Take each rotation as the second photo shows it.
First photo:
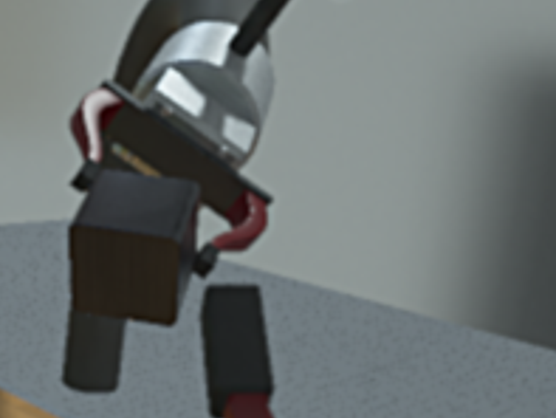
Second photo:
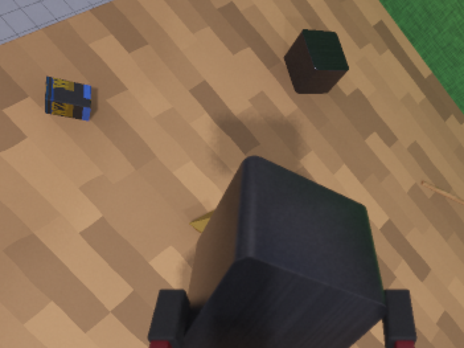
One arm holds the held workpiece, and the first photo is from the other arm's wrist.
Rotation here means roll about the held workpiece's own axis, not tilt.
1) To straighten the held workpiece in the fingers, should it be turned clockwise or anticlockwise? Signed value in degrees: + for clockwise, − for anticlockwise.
-31

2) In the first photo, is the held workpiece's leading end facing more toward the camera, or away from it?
toward

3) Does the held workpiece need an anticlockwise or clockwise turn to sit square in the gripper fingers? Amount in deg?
anticlockwise, 31°
